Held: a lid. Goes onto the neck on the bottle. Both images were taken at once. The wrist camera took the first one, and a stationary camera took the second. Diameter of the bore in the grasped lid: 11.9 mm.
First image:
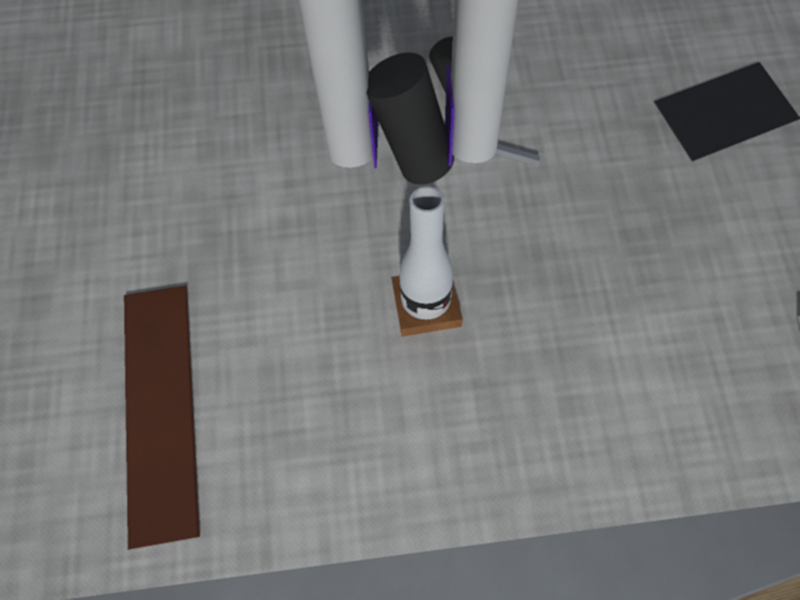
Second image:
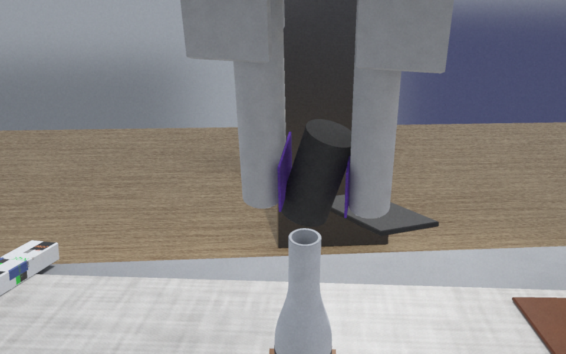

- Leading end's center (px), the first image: (427,164)
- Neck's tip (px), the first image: (427,199)
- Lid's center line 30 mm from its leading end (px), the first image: (394,76)
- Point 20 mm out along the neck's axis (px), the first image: (427,149)
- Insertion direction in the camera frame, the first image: [0.04, 0.50, 0.87]
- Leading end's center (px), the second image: (303,211)
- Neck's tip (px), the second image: (304,236)
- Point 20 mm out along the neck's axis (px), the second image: (305,185)
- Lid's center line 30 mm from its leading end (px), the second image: (331,133)
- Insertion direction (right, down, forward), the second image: [0.00, 0.88, 0.48]
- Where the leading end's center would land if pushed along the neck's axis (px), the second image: (302,241)
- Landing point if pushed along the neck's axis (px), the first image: (427,191)
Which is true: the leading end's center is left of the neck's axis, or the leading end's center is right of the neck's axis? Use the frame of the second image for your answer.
Left
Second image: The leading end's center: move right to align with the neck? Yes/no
Yes
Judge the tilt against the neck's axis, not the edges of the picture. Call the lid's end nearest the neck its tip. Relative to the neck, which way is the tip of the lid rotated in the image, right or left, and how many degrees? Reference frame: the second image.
Left, 16 degrees
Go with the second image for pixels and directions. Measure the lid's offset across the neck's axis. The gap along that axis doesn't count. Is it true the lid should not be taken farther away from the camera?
No
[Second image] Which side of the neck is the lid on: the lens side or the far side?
the lens side
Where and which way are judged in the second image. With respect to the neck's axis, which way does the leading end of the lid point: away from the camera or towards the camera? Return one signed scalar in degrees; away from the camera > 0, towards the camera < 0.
+3
